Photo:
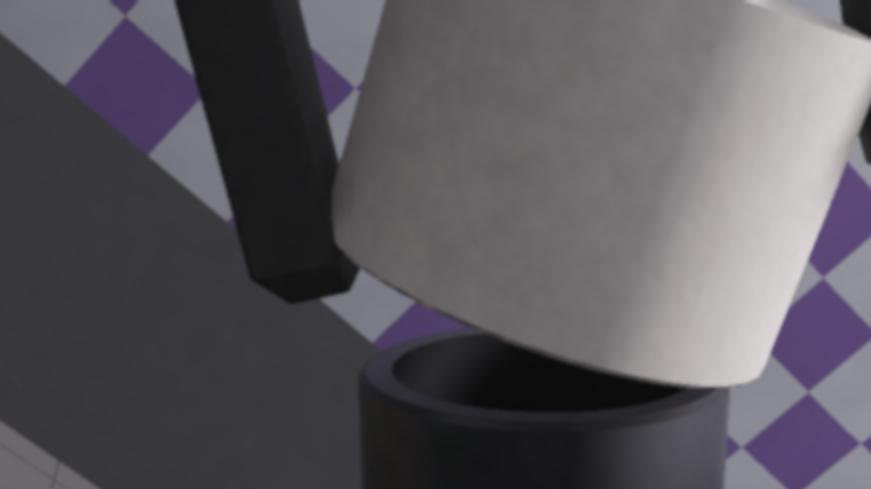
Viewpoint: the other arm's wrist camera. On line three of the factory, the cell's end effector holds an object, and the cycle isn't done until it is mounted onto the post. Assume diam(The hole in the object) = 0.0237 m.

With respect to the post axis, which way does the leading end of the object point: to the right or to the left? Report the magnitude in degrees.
Left, 18°
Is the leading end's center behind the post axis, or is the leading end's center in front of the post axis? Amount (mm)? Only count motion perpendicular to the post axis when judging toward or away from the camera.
In front, 2.6 mm
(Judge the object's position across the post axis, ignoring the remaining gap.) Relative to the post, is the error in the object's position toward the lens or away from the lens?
Toward the lens
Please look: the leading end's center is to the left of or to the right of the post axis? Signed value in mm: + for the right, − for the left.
0.0
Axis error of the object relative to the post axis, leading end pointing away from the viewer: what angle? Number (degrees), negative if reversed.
1
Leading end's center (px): (545, 291)
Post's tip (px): (544, 368)
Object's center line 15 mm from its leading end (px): (633, 36)
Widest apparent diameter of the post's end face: 358 px
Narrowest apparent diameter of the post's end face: 96 px
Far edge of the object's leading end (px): (548, 242)
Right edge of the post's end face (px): (722, 370)
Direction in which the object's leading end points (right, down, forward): [-0.32, 0.87, 0.37]
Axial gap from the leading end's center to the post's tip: 5.3 mm
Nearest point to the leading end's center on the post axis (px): (545, 282)
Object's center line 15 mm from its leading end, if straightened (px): (549, 20)
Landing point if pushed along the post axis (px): (544, 379)
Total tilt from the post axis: 18°
